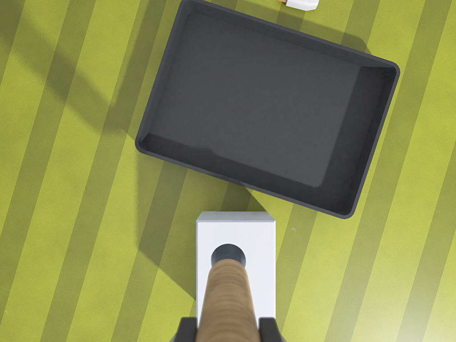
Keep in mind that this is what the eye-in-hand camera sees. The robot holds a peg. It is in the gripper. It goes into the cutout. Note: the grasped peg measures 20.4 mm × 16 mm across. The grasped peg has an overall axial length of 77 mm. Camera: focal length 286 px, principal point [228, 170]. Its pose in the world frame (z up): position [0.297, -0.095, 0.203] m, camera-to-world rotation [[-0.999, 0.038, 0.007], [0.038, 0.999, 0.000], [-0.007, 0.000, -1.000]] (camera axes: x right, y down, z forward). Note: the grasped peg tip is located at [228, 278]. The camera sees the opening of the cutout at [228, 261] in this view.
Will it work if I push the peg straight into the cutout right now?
Yes. It's lined up and straight, so guide it straight in.
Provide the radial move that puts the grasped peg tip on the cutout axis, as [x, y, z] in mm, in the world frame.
[0.0, 0.0, 0.0]
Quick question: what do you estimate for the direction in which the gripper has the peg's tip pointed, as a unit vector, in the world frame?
[0.01, 0.00, -1.00]
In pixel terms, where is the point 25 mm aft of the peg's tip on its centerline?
[228, 300]
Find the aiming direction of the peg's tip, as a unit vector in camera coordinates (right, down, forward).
[0.00, 0.00, 1.00]
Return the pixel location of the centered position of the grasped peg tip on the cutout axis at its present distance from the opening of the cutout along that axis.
[227, 278]
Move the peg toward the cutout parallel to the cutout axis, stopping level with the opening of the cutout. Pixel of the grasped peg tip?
[228, 261]
